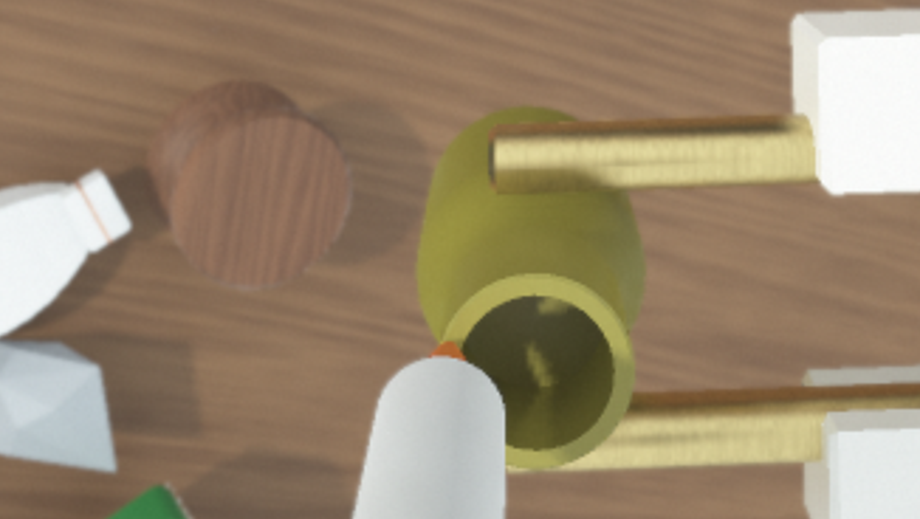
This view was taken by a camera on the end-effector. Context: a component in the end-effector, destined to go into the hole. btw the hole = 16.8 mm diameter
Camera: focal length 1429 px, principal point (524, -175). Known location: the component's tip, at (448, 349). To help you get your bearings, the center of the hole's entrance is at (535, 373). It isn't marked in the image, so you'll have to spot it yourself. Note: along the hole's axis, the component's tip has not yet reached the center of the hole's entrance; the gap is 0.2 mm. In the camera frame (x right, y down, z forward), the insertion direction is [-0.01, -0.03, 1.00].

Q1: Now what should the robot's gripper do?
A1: Move the component 9.3 mm to the right. Then guide it straight in.
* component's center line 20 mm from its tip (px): (438, 437)
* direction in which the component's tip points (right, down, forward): [-0.01, -0.03, 1.00]
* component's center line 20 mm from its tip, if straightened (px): (439, 437)
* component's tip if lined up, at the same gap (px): (535, 373)
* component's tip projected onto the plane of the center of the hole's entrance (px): (448, 349)
